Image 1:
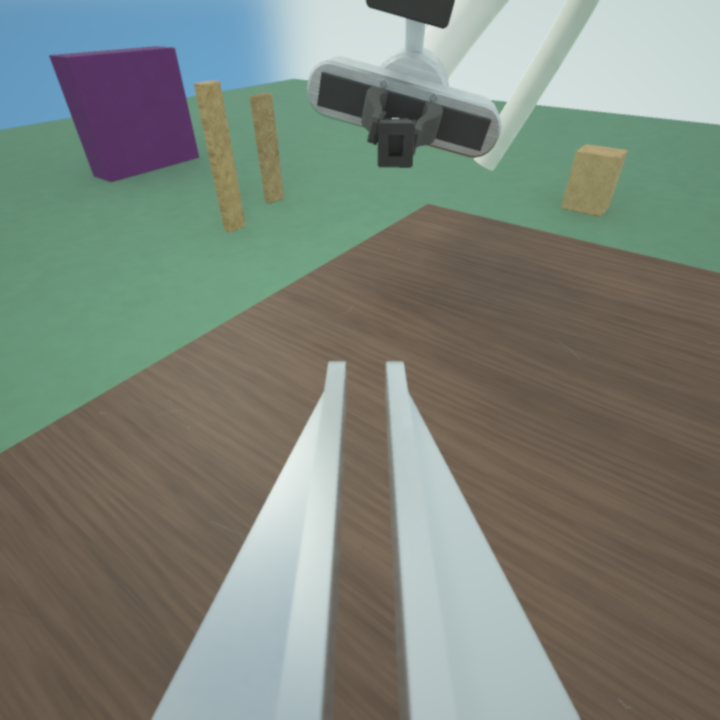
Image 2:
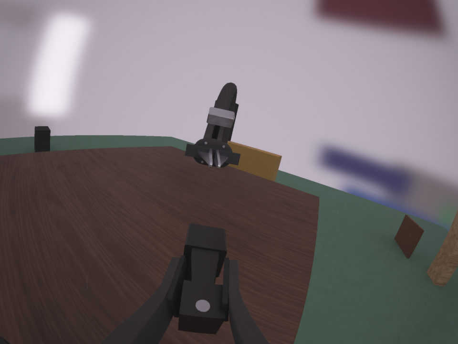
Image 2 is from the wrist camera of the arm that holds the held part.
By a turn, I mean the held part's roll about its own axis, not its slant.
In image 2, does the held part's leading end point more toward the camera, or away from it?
away
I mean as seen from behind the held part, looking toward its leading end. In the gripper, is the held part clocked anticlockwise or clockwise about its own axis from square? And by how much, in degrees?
clockwise, 13°
